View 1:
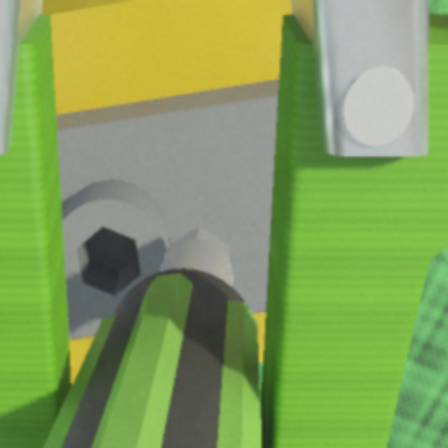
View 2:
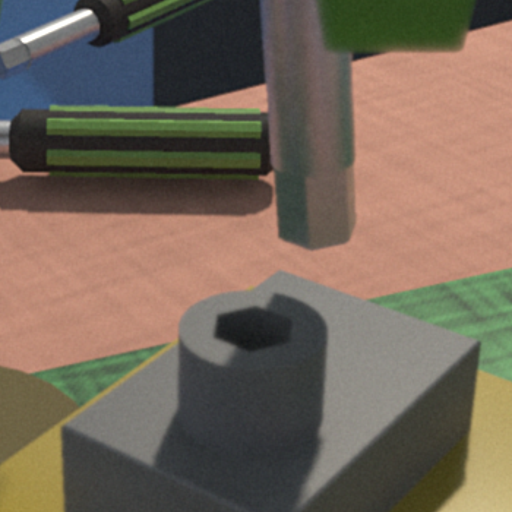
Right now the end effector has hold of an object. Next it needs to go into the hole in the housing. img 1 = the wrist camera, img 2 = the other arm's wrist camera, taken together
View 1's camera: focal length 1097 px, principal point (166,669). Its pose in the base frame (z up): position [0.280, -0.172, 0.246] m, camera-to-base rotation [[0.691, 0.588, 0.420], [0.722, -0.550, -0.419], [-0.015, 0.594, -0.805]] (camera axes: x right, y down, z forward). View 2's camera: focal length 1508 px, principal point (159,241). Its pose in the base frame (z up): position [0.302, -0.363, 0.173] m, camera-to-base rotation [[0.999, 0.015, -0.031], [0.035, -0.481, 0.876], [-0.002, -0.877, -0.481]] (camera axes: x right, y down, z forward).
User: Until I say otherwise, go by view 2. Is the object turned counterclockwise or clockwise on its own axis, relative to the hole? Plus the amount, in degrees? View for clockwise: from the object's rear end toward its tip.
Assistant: 8° clockwise

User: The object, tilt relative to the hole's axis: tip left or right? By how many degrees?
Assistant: 6° right

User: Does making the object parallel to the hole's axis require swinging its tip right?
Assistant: no

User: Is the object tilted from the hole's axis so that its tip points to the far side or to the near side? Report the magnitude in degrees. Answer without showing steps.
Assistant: 1° to the near side

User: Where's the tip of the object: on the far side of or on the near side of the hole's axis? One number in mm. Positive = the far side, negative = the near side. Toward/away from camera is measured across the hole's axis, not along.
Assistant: 11.4

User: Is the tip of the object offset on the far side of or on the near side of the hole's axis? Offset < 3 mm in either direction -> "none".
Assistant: far side
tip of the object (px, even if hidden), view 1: (199,262)
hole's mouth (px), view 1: (109,261)
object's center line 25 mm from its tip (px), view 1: (191,304)
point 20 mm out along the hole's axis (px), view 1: (100,306)
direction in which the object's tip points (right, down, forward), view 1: [0.06, -0.52, 0.85]
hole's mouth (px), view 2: (252,328)
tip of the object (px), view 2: (317,234)
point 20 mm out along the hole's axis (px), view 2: (258,174)
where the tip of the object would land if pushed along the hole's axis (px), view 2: (315,282)
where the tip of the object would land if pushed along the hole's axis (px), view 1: (198,249)

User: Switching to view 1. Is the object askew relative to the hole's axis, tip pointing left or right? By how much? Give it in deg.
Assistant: 3° right

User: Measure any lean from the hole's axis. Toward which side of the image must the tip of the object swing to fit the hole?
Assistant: Left
